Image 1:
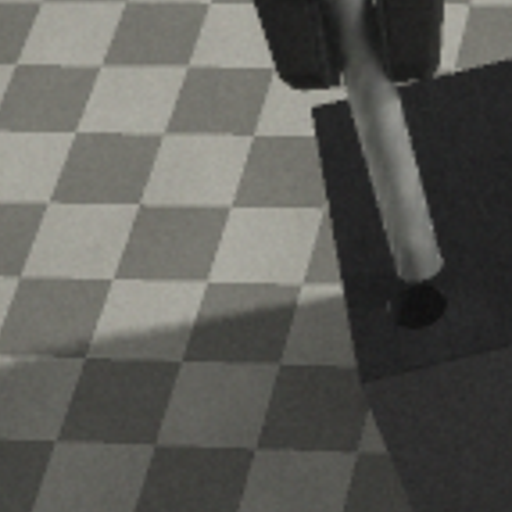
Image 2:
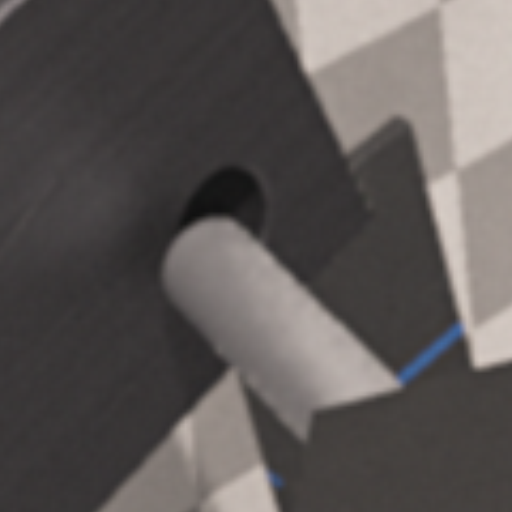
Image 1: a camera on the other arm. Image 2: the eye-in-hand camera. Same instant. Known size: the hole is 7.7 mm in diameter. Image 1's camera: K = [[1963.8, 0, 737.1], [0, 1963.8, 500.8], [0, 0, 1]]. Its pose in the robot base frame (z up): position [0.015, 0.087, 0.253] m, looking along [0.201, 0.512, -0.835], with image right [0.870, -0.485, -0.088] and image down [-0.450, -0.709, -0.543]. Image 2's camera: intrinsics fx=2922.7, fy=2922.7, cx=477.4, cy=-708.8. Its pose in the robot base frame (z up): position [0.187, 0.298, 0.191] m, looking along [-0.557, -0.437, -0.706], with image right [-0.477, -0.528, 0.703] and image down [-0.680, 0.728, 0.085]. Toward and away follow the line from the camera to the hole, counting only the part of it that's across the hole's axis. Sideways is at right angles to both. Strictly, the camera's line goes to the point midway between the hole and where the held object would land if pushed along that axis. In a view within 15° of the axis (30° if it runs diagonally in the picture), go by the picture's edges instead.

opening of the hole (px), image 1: (417, 305)
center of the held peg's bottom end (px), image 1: (420, 270)
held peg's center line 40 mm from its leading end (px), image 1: (349, 9)
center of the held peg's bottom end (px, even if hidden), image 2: (203, 261)
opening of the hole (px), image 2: (225, 225)
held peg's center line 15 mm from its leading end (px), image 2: (312, 373)
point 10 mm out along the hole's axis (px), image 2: (324, 273)
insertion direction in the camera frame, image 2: [-0.70, -0.09, 0.71]
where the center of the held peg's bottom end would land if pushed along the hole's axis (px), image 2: (177, 248)
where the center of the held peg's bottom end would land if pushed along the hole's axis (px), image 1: (424, 282)
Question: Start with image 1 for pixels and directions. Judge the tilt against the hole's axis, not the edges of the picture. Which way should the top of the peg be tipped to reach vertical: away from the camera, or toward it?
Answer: toward
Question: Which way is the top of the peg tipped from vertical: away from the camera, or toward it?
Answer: away
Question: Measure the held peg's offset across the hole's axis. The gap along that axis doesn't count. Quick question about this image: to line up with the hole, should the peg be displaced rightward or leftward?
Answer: It should be displaced leftward.
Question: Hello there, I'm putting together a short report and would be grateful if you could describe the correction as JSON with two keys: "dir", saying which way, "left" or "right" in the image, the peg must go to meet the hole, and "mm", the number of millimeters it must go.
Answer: {"dir": "left", "mm": 2.0}
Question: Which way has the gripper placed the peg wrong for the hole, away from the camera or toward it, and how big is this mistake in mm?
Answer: Away from the camera, 3.6 mm.
